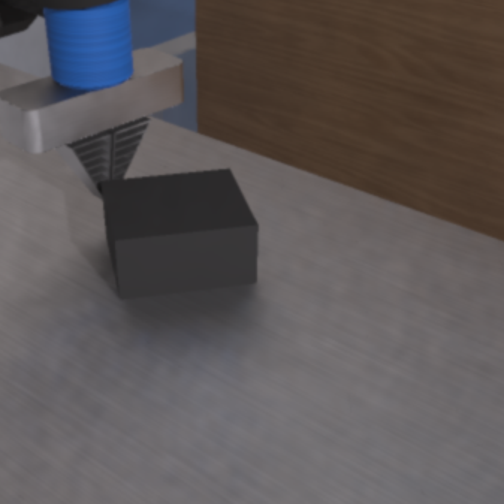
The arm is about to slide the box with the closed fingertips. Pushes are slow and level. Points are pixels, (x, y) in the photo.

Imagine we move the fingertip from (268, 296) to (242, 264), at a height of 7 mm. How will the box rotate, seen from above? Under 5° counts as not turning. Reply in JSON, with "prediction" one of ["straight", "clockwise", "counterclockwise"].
{"prediction": "counterclockwise"}

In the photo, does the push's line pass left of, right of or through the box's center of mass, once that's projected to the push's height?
Right of it

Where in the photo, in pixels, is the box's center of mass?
(177, 231)
